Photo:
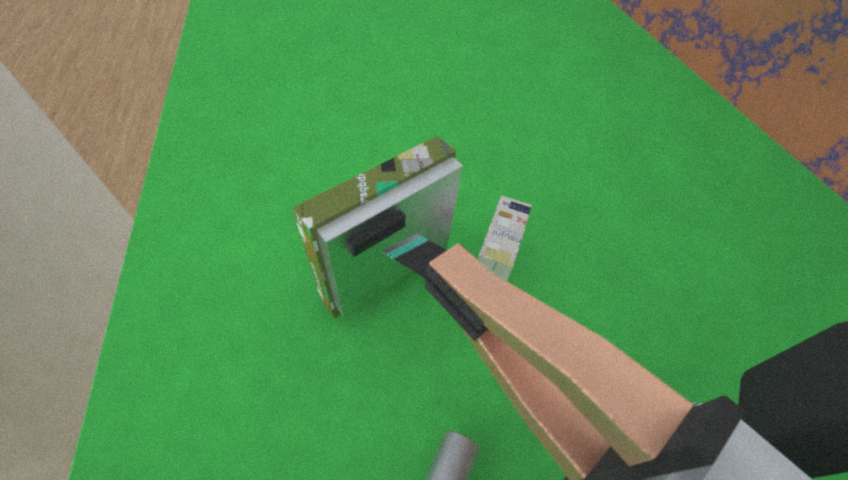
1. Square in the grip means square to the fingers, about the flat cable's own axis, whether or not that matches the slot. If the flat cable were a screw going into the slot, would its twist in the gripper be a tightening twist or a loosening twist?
It would be a tightening twist of 10 degrees.

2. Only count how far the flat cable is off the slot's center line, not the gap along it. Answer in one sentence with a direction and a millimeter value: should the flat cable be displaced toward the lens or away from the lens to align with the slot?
It should be displaced 13 mm toward the lens.

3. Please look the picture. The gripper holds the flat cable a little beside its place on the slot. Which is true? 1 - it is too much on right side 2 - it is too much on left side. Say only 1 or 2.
1

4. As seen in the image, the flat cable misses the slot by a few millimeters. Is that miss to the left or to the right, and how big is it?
To the right, 5 mm

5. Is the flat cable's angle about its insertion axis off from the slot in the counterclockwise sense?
No.

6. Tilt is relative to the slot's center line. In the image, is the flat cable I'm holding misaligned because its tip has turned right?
No

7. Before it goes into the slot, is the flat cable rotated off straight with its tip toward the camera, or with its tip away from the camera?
It's rotated with its tip away from the camera.

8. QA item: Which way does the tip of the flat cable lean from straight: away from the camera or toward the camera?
The tip leans 19° away from the camera.
